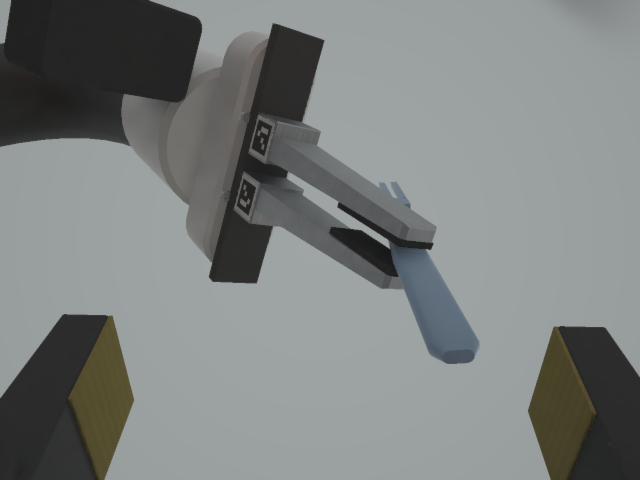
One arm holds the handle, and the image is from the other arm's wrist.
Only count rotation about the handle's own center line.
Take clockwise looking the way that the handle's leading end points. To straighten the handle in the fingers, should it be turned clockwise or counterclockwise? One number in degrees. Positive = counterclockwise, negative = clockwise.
19.4
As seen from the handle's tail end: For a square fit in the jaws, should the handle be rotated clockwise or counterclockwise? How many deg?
Counterclockwise, 19.4 deg
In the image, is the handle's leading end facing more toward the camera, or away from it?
Toward
